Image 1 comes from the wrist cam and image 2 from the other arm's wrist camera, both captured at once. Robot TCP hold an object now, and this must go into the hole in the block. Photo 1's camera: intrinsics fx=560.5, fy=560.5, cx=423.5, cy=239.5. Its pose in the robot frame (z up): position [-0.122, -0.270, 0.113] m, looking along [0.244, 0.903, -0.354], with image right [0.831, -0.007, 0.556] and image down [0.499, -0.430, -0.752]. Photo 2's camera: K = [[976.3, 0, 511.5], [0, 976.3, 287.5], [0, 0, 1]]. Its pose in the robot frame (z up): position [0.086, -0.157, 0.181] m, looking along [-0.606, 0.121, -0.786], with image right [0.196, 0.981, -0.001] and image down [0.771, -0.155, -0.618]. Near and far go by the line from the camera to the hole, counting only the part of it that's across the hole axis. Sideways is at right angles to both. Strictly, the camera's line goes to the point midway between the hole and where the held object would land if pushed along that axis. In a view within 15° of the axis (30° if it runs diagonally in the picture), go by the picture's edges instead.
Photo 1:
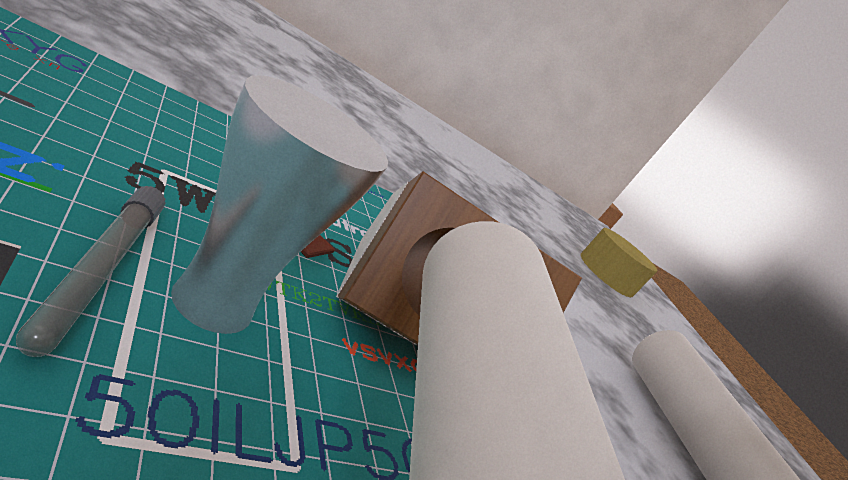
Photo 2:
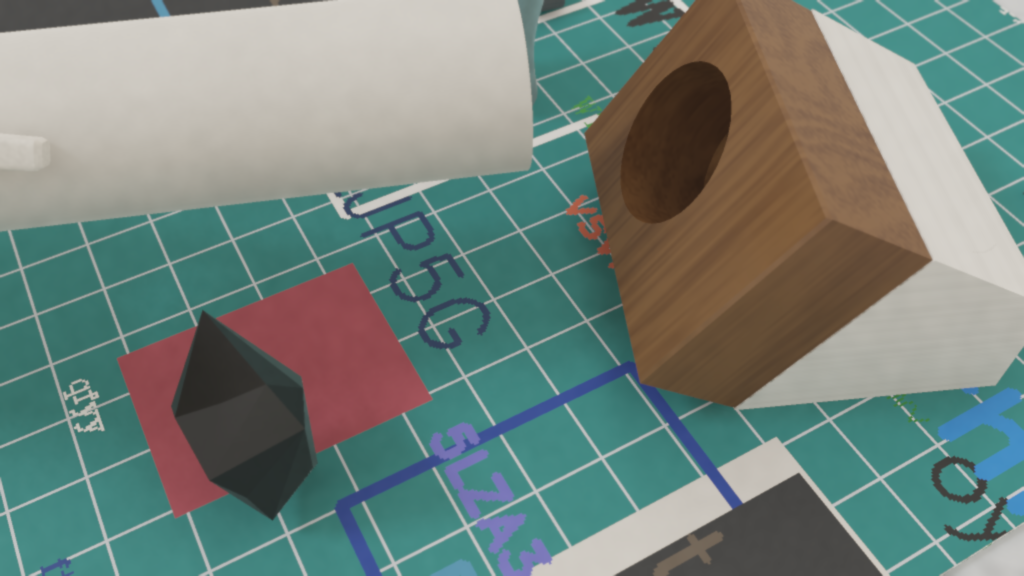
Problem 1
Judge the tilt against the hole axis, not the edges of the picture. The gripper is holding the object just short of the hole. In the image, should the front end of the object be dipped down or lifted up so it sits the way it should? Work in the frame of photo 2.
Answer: down
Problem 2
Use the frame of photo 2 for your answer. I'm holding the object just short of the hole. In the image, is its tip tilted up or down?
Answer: Up
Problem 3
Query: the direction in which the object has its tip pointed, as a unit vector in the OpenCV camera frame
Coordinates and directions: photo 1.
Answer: [0.03, -0.41, 0.91]
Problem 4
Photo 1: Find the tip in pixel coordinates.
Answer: [483, 277]
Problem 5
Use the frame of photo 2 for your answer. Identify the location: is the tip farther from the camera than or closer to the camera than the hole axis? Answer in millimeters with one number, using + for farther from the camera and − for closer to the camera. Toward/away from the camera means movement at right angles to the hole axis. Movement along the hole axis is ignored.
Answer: 1.1
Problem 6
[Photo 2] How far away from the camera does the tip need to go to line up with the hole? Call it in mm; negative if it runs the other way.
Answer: -1.1
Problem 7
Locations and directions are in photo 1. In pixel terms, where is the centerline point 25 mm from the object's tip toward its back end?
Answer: [490, 324]
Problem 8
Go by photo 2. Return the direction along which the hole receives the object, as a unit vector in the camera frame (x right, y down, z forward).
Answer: [0.85, 0.25, 0.47]
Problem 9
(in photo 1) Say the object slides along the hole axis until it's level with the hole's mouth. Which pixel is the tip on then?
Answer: [447, 277]
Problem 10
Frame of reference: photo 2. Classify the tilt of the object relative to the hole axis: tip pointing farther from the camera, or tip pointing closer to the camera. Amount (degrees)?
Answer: 16° closer
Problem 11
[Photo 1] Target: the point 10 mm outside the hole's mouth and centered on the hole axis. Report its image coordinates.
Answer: [459, 277]
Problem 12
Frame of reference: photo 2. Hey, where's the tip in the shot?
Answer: [517, 78]
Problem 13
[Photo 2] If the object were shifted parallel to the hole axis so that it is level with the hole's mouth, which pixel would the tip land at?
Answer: [669, 141]
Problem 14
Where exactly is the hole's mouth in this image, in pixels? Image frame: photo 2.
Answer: [672, 142]
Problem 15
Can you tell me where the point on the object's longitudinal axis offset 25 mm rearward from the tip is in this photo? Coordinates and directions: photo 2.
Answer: [389, 92]
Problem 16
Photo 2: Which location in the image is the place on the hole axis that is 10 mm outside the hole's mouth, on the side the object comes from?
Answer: [635, 127]
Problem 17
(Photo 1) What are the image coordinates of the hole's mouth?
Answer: [450, 277]
